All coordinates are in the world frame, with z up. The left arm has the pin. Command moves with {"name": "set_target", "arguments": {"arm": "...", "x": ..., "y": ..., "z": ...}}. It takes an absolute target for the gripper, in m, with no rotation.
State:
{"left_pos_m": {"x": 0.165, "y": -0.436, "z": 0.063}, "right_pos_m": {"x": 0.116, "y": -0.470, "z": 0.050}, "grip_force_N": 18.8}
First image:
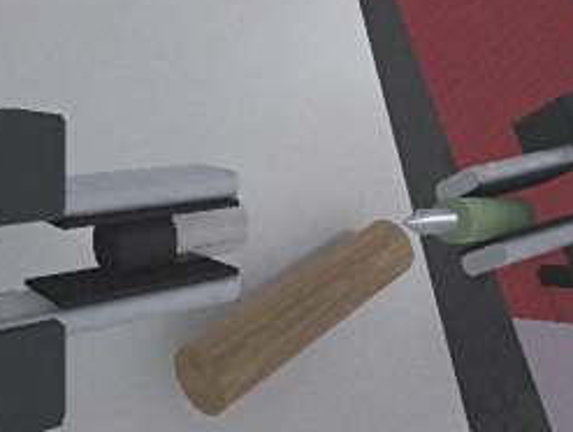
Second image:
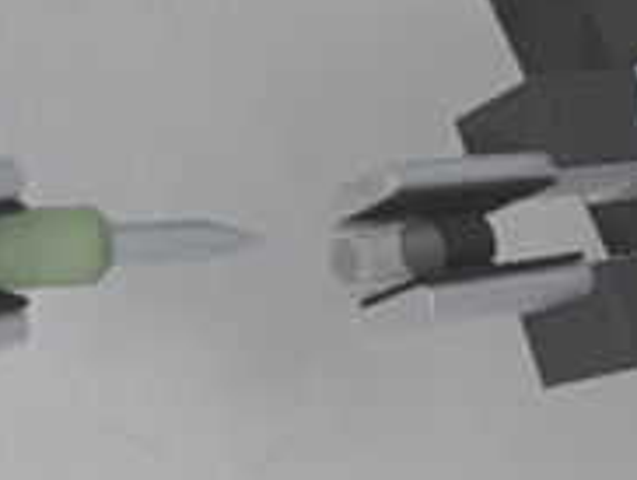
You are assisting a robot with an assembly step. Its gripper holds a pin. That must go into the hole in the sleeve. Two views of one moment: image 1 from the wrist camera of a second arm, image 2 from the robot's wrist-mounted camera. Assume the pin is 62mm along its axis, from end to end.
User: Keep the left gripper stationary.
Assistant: {"name": "set_target", "arguments": {"arm": "left", "x": 0.165, "y": -0.436, "z": 0.063}}
